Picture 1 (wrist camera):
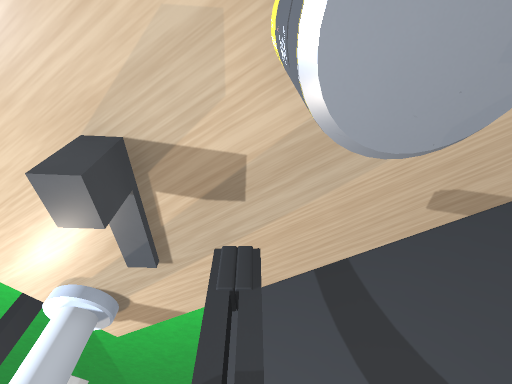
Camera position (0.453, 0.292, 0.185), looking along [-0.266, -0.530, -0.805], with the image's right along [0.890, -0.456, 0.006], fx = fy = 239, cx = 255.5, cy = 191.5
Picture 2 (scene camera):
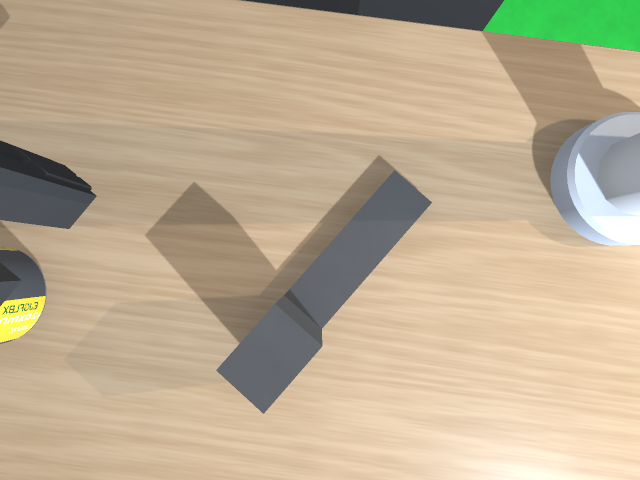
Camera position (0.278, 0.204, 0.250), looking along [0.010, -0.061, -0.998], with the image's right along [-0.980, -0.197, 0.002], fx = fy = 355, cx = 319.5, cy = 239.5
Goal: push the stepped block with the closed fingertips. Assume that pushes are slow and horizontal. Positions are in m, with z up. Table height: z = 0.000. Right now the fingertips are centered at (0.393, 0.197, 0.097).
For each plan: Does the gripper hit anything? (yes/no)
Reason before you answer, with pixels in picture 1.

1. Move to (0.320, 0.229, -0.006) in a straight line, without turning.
Path of the gripper's tip: (238, 257) to (158, 171)
Height above the table: 0.097 m to -0.006 m
After 0.124 m, a finger hits the table at (149, 164).
Answer: yes
